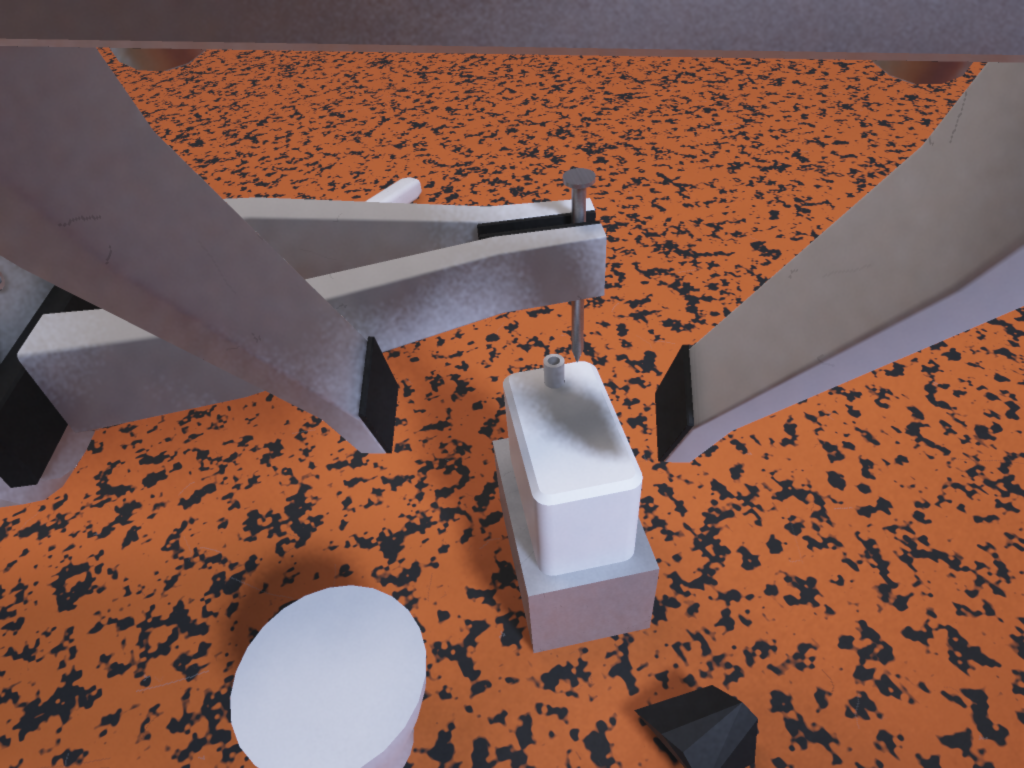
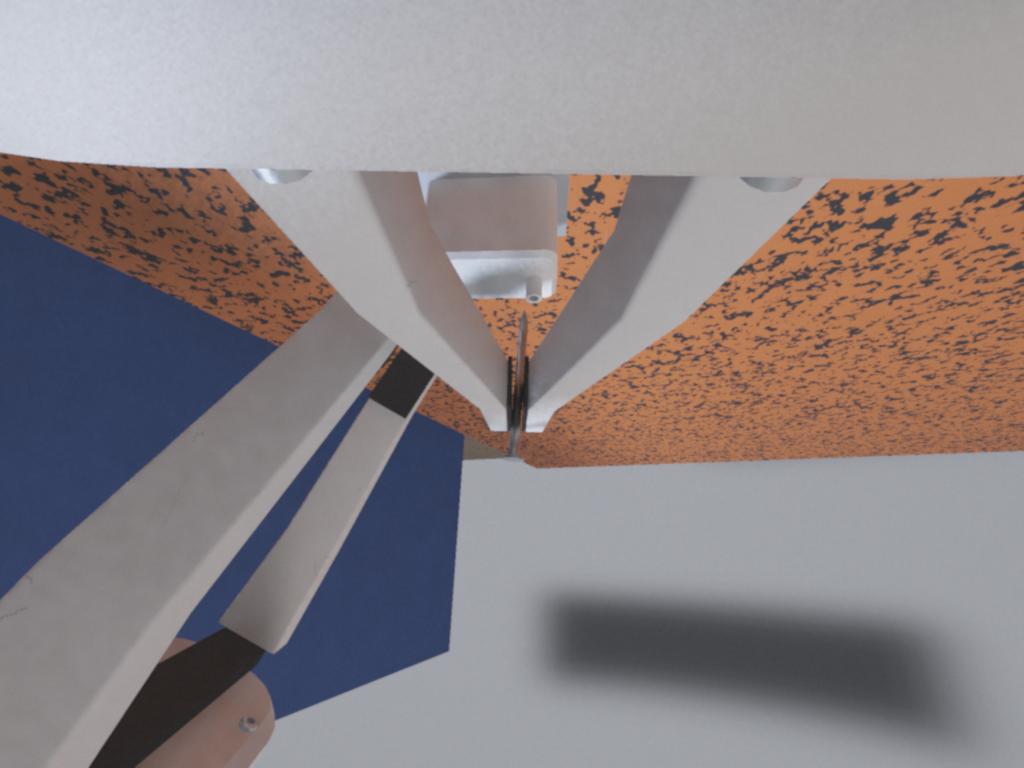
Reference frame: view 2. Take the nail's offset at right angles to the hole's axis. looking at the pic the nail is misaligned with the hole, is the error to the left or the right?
to the left

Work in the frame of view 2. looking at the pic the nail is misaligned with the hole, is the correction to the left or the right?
to the right

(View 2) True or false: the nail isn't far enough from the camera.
False

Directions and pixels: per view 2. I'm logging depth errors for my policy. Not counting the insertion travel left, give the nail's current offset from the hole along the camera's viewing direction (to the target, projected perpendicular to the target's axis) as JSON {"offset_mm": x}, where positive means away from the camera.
{"offset_mm": 6}

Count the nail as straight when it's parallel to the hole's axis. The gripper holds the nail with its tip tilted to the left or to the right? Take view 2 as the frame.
The tip is tilted to the right.

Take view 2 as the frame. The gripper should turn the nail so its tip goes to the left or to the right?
So the tip goes to the left.
